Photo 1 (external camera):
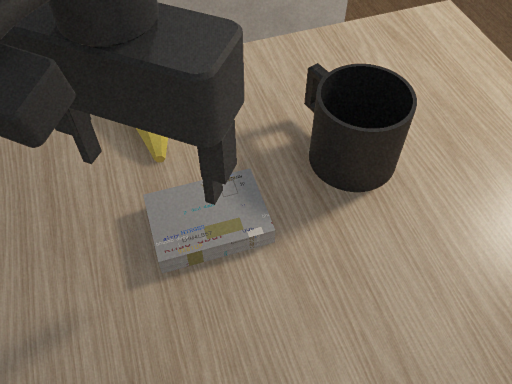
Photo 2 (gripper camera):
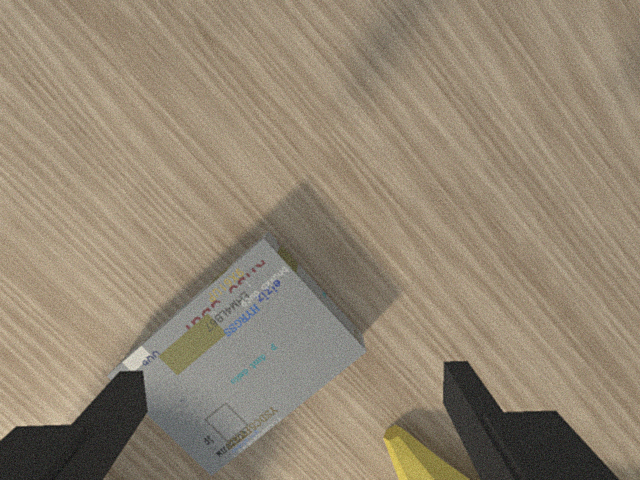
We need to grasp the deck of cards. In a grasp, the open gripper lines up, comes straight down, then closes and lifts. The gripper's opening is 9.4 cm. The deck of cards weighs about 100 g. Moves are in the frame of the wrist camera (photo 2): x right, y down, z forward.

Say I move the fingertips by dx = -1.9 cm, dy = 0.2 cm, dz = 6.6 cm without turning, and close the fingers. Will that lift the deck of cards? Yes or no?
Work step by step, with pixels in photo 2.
Open fingertips: [160, 345] and [362, 339]
Their height above the table: 1.3 cm
Way in: a finger hits the deck of cards at [147, 340].
Answer: No
